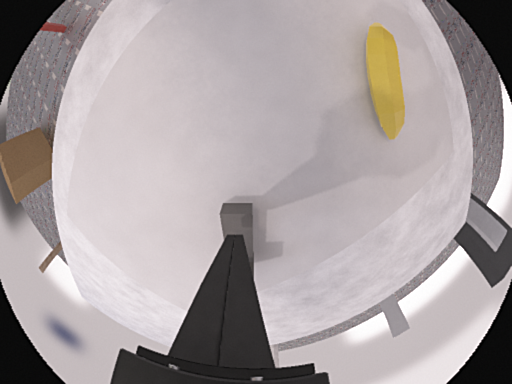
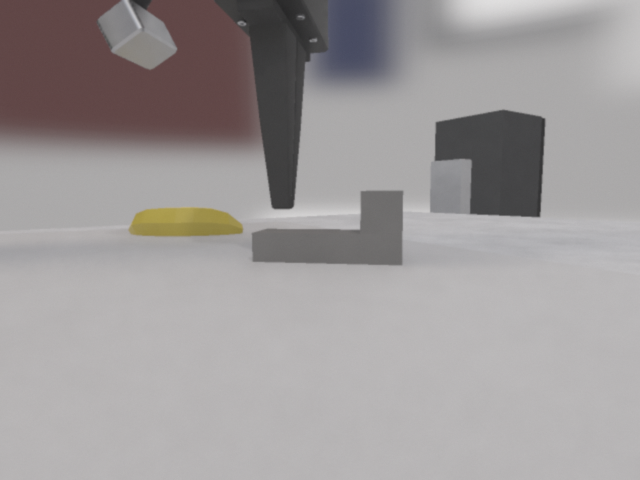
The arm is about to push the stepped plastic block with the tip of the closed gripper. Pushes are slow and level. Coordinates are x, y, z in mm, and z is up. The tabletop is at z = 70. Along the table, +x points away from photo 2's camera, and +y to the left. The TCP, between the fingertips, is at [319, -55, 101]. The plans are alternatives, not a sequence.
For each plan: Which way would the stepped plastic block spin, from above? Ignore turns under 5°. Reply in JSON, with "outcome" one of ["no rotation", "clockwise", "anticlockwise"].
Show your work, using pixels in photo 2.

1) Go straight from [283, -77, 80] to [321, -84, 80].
Center of mass: [342, 236]
Path: [318, 251] to [330, 242]
Looking along the push, its line passes 9 mm left of the center of mass.
Pushing on the left turns it clockwise.
Answer: {"outcome": "clockwise"}

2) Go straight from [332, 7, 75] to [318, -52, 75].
Center of mass: [342, 236]
Path: [192, 248] to [279, 250]
Looking along the push, its line passes 2 mm right of the center of mass.
That leaves almost no lever to turn it.
Answer: {"outcome": "no rotation"}

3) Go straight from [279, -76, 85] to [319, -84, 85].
Center of mass: [342, 236]
Path: [317, 241] to [330, 233]
Looking along the push, its line passes 9 mm left of the center of mass.
Pushing on the left turns it clockwise.
Answer: {"outcome": "clockwise"}

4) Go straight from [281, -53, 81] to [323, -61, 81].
Center of mass: [342, 236]
Path: [274, 249] to [294, 240]
Looking along the push, its line passes 32 mm left of the center of mass.
Pushing on the left turns it clockwise.
Answer: {"outcome": "clockwise"}

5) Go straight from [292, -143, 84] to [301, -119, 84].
Center of mass: [342, 236]
Path: [437, 240] to [391, 238]
The line of the push goes through the center of mass.
That leaves almost no lever to turn it.
Answer: {"outcome": "no rotation"}
